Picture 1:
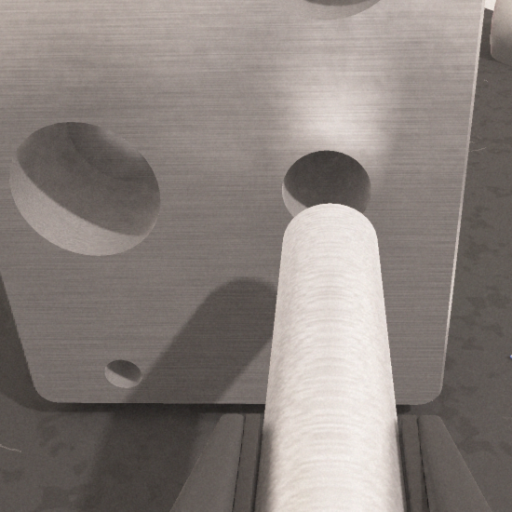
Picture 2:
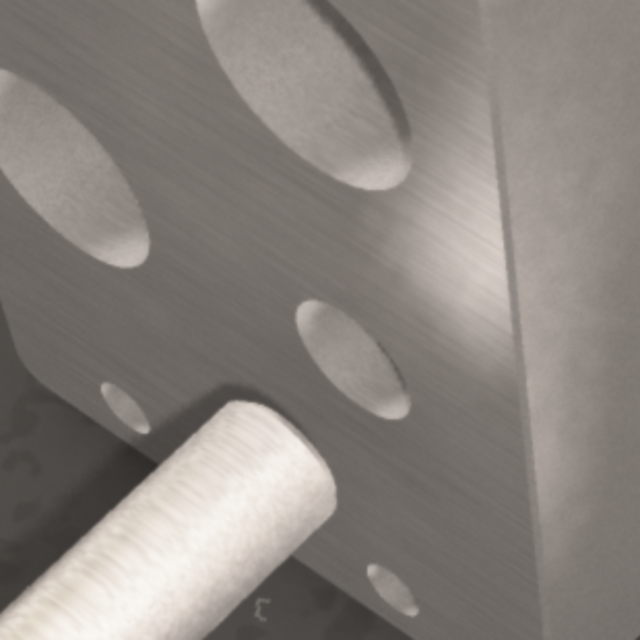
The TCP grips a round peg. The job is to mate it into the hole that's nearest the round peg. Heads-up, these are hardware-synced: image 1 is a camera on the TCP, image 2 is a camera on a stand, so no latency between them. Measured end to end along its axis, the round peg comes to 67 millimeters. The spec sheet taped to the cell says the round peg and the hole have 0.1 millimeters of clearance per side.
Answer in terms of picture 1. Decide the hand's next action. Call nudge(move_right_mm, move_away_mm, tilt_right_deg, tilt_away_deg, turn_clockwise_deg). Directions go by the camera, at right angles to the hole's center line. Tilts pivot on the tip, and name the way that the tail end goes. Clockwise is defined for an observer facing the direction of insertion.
nudge(-0.6, -3.6, 0, -1, 0)
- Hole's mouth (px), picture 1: (326,191)
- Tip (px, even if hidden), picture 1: (330,241)
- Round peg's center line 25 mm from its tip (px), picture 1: (330,333)
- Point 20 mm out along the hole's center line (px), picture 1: (326,248)
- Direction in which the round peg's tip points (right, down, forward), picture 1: [0.03, -0.53, 0.84]
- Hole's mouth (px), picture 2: (352,360)
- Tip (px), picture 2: (286,452)
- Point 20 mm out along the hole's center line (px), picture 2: (226,477)
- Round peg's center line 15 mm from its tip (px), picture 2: (190,543)
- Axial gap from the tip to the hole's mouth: 12.0 mm
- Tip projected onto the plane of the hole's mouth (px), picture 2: (360,383)
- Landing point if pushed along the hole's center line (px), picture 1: (329,208)
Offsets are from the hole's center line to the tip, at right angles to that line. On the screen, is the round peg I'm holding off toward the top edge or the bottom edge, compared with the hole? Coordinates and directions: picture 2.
bottom
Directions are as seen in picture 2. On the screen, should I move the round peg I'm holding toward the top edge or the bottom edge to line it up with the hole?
top
